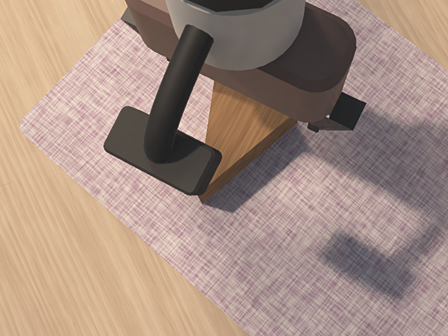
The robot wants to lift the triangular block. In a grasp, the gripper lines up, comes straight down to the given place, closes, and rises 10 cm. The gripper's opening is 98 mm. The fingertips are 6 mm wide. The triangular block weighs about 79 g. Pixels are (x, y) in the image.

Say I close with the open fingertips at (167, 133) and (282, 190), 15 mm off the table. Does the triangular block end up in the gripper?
Yes
